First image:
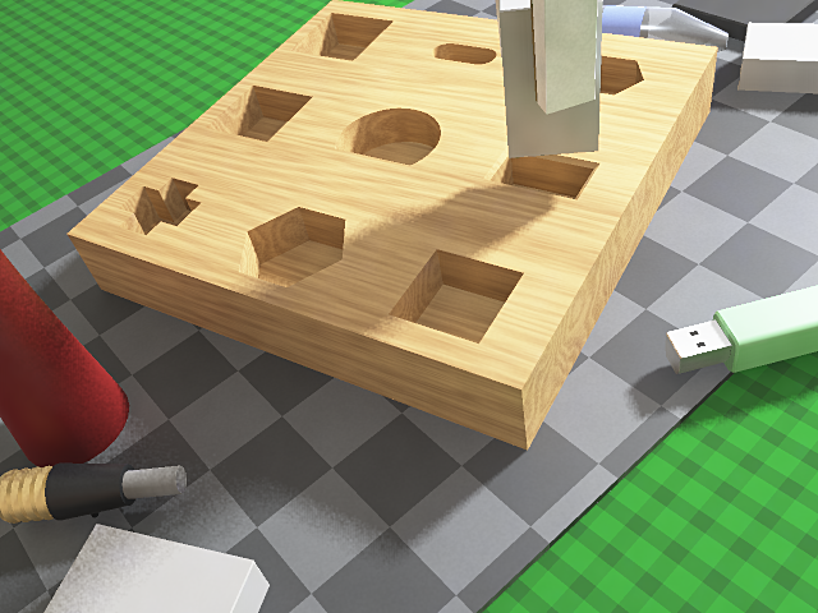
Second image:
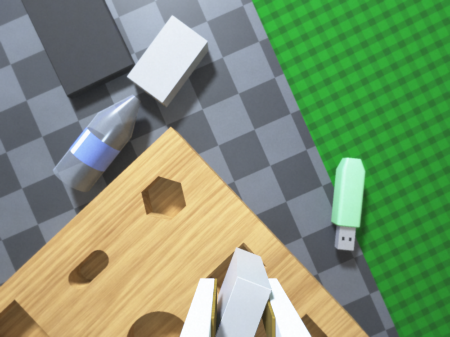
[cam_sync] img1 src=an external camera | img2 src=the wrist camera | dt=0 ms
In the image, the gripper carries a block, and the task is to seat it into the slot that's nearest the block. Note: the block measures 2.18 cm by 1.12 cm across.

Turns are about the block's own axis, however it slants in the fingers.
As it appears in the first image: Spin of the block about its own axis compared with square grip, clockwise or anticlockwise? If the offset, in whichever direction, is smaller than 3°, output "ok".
clockwise

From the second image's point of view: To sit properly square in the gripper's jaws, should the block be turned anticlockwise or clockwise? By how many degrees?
21° anticlockwise

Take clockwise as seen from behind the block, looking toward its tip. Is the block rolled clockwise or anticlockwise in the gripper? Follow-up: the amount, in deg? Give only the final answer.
21° clockwise
